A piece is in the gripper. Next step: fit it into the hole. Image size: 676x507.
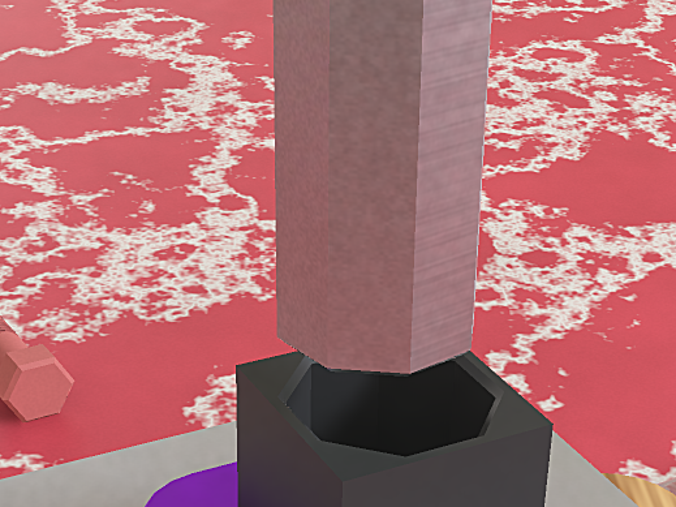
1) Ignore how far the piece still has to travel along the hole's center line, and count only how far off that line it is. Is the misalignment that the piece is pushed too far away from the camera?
No
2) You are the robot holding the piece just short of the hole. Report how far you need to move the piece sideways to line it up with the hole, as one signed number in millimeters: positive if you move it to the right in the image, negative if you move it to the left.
+2.3 mm
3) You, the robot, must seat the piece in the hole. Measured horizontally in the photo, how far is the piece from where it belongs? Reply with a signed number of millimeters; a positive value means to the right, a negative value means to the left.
-2.3 mm
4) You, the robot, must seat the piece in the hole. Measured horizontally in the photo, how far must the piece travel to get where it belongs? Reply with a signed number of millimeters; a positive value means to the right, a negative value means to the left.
+2.3 mm
